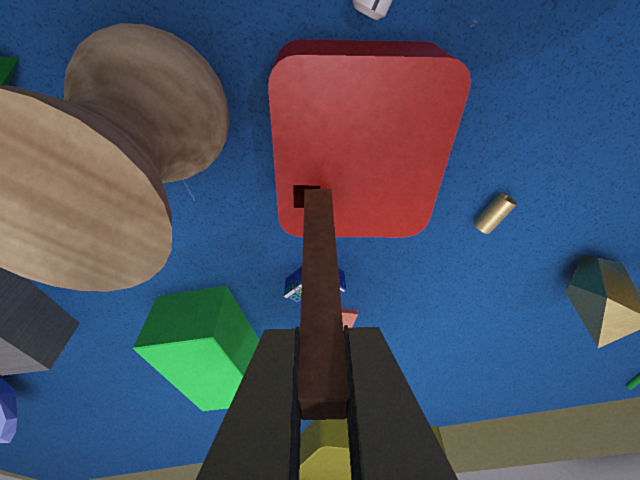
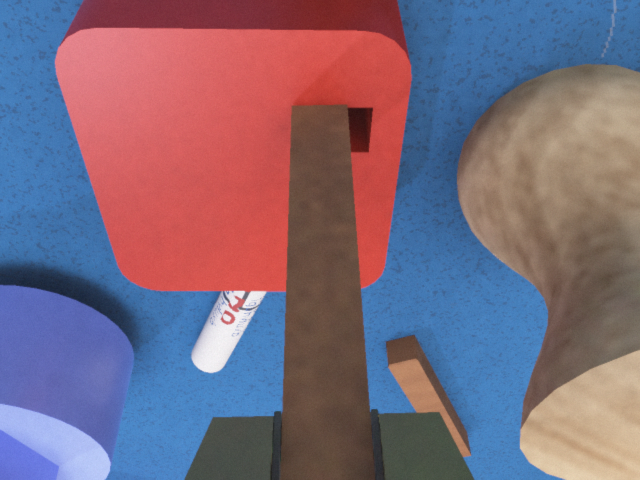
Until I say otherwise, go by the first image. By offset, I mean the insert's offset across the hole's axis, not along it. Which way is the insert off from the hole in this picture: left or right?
right

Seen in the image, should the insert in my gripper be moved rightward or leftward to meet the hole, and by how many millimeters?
Leftward, 4 mm

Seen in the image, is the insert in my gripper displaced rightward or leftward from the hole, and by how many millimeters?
Rightward, 4 mm

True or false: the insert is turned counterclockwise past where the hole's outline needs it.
True

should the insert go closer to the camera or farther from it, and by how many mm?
closer to the camera, 1 mm

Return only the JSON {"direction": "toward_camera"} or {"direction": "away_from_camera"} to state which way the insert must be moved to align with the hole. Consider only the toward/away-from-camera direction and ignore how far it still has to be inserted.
{"direction": "toward_camera"}
